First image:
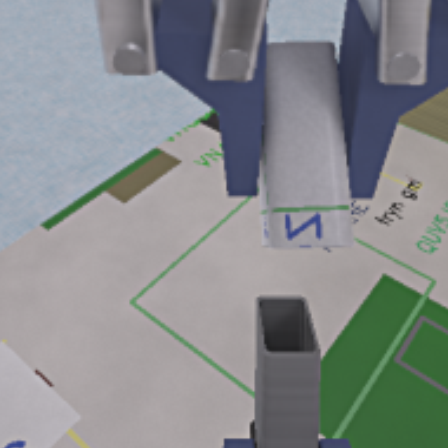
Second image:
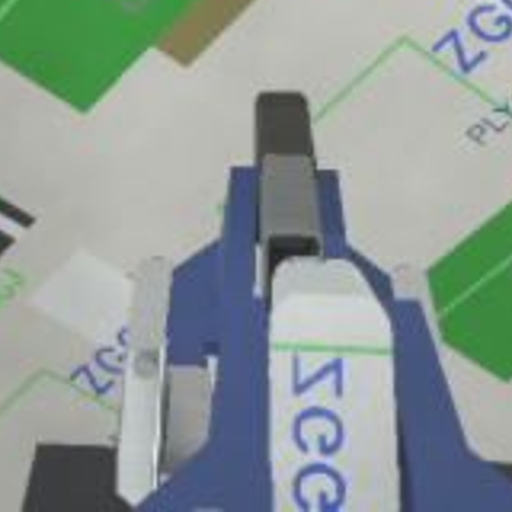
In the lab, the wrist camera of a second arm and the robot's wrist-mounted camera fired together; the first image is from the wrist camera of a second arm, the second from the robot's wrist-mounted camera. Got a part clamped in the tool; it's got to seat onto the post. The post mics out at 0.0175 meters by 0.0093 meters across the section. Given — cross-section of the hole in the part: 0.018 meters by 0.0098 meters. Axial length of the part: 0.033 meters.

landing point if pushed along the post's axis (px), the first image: (304, 323)
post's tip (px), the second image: (292, 284)
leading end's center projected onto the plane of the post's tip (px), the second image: (312, 284)
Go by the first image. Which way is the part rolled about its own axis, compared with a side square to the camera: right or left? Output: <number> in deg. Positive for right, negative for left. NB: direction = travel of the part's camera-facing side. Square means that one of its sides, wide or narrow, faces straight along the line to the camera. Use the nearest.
8.0
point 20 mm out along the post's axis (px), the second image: (300, 378)
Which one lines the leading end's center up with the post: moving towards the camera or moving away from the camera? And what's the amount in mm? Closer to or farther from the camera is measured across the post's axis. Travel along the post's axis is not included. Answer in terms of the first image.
towards, 0.5 mm
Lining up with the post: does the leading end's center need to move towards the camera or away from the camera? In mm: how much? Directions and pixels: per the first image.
towards, 0.5 mm
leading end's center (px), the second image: (319, 346)
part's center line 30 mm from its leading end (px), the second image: (331, 405)
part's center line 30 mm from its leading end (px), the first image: (292, 71)
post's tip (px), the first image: (286, 324)
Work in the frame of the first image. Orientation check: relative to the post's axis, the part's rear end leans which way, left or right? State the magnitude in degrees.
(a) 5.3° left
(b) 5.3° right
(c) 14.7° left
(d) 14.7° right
a
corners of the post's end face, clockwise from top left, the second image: (264, 228), (323, 230), (321, 341), (262, 338)
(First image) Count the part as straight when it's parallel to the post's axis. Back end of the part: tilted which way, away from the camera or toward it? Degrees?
Away from the camera, 24.2°
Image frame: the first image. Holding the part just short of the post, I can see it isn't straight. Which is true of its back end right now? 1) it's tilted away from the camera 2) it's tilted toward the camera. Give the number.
1
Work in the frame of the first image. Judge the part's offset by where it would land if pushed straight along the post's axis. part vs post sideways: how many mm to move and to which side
3.0 mm, left
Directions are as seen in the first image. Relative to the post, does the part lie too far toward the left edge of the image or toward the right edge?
It lies too far toward the right edge.
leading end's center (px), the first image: (305, 246)
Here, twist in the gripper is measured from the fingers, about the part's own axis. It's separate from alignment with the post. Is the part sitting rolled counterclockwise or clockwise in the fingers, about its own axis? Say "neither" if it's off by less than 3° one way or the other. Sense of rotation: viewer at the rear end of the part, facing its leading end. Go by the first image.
neither
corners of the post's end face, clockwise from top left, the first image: (255, 296), (305, 296), (322, 356), (262, 356)
